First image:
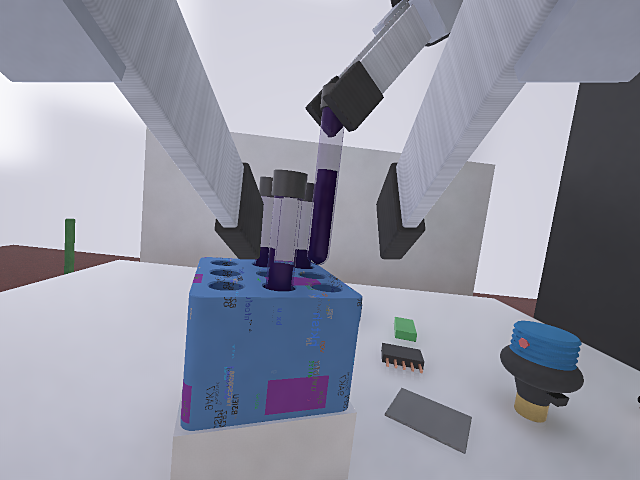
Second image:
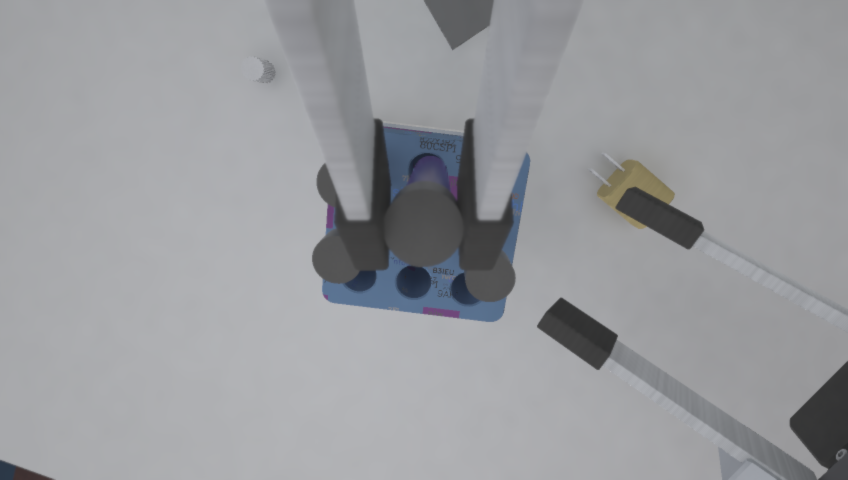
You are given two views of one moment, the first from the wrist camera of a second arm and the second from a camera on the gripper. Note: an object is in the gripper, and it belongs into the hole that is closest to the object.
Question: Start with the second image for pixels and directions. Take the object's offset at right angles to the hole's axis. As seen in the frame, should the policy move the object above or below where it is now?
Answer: Below

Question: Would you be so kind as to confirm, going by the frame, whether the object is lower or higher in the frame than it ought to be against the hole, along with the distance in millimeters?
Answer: Higher, 1 mm

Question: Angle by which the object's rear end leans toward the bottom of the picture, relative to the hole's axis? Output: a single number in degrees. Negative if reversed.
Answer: 0

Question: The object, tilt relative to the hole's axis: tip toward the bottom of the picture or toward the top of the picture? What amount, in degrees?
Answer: 0°

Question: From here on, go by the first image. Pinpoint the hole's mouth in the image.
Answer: (312, 275)

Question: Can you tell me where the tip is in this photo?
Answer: (316, 264)

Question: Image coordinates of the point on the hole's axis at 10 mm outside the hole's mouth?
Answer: (314, 260)

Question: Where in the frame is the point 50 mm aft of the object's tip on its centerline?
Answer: (325, 187)

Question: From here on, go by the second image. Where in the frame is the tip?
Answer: (430, 171)

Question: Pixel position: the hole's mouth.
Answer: (426, 172)

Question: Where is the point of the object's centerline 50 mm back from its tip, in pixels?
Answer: (428, 187)

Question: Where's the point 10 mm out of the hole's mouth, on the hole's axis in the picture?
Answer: (426, 174)

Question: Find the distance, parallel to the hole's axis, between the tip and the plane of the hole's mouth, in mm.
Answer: 8 mm

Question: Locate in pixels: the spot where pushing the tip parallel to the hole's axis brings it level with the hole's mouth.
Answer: (430, 169)

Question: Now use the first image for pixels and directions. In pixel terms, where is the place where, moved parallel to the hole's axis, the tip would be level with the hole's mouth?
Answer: (315, 276)
